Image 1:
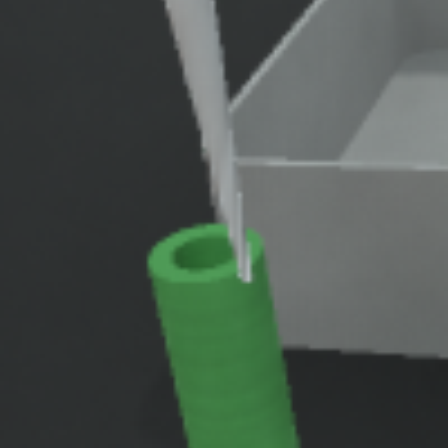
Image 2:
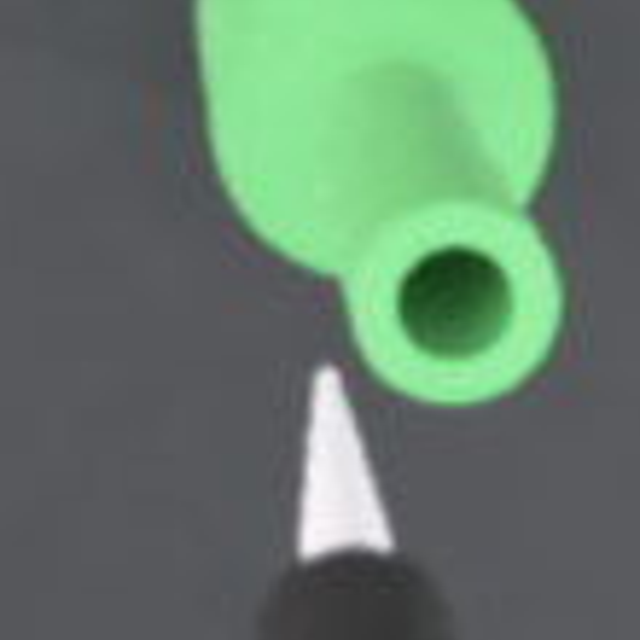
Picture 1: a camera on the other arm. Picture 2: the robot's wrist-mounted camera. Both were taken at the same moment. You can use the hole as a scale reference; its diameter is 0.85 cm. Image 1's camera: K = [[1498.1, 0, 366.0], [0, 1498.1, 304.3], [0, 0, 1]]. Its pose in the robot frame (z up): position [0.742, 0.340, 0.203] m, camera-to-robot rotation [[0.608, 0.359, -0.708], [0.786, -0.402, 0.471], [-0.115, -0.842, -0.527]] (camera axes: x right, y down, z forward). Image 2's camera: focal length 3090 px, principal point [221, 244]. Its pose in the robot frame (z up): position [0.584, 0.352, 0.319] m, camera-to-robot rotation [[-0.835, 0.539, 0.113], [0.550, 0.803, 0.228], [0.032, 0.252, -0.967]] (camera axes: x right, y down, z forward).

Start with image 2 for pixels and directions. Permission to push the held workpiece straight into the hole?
Not yet. Move the held workpiece 10 mm to the right and 2 mm nearer to the camera. Then push it straight in.
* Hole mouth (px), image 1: [205, 252]
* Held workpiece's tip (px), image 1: [247, 279]
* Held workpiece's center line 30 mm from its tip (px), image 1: [199, 45]
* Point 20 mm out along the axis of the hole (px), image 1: [176, 104]
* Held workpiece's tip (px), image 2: [326, 378]
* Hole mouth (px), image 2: [455, 303]
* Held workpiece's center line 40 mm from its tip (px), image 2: [348, 576]
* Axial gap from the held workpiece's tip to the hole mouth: 1 mm
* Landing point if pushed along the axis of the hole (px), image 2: [326, 376]
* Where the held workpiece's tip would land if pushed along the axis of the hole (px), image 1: [247, 283]
